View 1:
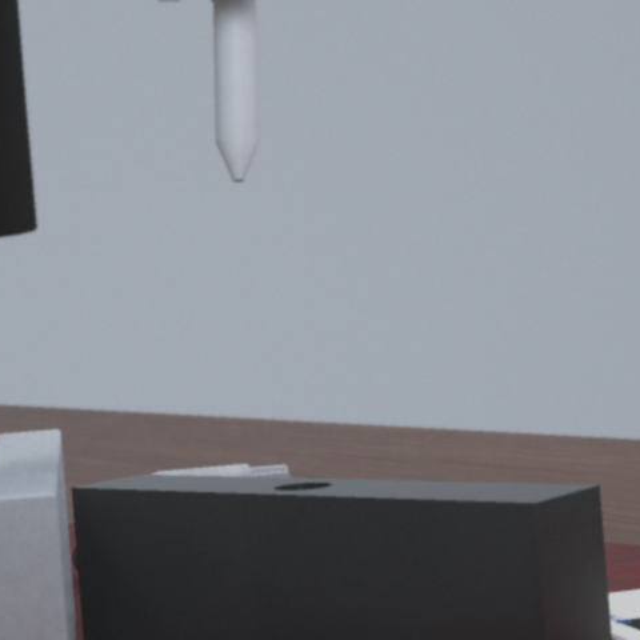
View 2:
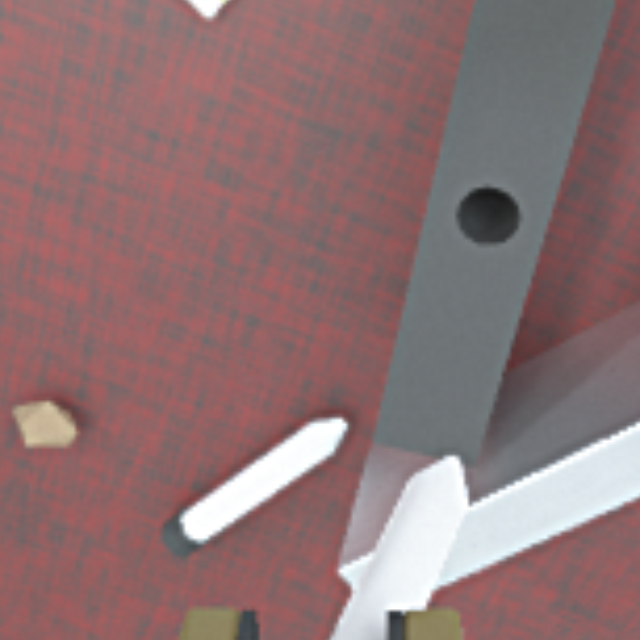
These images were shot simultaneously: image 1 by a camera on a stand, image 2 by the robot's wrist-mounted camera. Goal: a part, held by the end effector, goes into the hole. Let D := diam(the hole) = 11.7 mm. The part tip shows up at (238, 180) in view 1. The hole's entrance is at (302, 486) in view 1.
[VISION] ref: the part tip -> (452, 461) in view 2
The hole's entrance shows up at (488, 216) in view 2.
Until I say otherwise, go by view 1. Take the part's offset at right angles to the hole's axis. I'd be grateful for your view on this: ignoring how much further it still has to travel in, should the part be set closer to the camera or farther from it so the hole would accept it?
closer
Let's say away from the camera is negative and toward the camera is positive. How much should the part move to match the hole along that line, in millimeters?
+4 mm
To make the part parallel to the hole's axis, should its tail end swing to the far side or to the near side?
Near side
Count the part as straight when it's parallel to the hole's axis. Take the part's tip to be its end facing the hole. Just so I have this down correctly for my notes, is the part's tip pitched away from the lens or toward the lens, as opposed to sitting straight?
Toward
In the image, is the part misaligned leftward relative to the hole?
Yes
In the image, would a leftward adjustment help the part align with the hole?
No
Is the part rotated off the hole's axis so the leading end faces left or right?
Left
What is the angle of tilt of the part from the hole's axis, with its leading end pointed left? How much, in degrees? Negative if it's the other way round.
+3
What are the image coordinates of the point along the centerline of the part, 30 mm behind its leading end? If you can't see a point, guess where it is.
(235, 39)
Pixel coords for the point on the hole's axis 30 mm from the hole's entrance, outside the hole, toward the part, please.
(290, 336)
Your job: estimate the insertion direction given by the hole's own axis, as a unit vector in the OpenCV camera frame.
[0.08, 1.00, 0.00]
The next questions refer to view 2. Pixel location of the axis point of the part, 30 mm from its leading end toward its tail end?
(385, 608)
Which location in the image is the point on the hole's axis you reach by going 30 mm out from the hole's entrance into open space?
(473, 296)
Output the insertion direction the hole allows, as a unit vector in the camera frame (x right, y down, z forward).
[0.13, -0.57, 0.81]
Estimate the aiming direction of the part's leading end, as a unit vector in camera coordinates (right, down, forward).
[0.31, -0.57, 0.76]
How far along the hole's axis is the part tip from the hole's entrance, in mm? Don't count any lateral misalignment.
62 mm
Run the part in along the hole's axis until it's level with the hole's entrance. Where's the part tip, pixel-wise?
(487, 261)
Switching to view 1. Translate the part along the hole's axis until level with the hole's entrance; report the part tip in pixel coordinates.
(262, 486)
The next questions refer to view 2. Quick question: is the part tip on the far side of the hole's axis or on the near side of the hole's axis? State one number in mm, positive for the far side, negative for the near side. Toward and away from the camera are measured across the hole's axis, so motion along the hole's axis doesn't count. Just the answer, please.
+9
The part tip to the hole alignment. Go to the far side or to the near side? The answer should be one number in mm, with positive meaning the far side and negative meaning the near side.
-9
